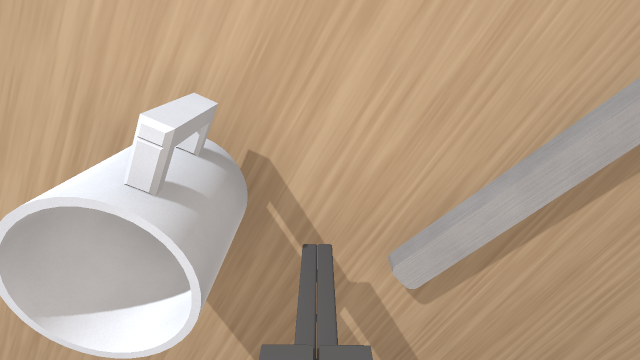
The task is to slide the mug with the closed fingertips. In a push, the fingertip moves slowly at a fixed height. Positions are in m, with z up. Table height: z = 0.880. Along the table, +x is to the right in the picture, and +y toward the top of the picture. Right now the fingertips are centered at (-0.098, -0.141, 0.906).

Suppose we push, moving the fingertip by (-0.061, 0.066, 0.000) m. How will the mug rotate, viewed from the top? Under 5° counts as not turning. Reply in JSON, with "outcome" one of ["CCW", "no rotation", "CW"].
{"outcome": "CCW"}

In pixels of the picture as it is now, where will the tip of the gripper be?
(193, 150)

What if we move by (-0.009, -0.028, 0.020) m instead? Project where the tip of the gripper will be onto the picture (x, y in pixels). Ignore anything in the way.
(300, 323)

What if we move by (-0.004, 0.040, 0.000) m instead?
(308, 198)

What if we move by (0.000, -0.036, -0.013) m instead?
(317, 291)

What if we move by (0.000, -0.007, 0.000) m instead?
(317, 269)

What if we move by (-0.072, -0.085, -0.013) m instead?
(218, 344)

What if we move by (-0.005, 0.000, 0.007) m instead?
(308, 267)
